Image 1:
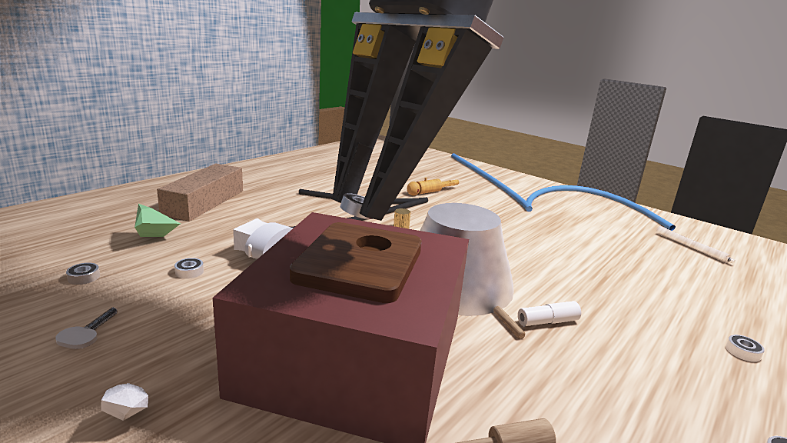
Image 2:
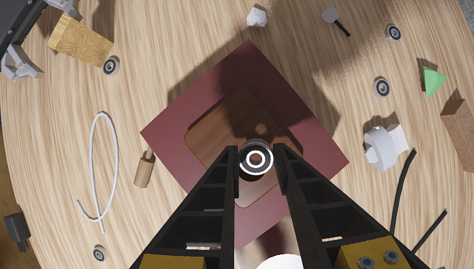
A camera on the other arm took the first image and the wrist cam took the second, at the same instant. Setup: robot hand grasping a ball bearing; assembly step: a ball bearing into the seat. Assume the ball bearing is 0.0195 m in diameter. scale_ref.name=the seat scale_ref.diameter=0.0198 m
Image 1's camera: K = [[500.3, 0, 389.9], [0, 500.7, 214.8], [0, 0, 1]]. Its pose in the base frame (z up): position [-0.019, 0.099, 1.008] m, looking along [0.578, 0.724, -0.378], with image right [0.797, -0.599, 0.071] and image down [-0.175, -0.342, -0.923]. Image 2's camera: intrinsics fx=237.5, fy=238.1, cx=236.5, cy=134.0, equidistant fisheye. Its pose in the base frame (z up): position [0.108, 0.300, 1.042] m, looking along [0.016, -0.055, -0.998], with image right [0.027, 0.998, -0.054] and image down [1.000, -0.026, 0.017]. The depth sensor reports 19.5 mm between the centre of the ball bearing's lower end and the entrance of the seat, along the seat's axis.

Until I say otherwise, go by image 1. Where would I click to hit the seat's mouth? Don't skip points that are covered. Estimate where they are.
x=373, y=242

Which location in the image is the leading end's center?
x=357, y=211

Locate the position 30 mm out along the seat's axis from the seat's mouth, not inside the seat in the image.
x=377, y=192

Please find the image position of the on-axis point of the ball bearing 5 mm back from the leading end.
x=360, y=203

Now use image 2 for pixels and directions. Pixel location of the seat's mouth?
x=251, y=167

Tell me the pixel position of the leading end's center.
x=256, y=154

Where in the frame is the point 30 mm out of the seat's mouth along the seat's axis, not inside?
x=251, y=175

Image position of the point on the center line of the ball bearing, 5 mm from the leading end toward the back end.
x=255, y=158

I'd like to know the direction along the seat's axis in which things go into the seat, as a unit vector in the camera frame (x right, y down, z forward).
[0.05, -0.02, 1.00]

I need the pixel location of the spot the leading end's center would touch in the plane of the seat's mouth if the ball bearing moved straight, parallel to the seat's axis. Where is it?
x=255, y=151

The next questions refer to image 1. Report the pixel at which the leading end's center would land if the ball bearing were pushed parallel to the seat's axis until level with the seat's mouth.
x=355, y=244

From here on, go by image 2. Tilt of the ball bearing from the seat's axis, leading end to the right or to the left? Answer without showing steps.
right

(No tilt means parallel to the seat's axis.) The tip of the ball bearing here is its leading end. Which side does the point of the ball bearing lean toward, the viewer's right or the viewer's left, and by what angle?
The viewer's right, 3°

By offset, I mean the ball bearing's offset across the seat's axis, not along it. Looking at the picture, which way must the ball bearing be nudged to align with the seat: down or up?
Down

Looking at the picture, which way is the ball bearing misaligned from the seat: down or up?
Up

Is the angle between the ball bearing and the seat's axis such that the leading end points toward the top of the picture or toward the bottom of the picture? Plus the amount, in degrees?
16° up

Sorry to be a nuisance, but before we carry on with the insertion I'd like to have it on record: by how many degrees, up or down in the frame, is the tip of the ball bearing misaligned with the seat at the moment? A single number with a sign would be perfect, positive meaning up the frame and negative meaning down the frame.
+16°

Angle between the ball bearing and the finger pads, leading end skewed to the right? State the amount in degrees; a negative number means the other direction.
6

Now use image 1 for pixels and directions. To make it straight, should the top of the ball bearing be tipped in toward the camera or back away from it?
It should be tipped 7 degrees in toward the camera.

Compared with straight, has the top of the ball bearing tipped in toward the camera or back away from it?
It has tipped 7 degrees back away from the camera.
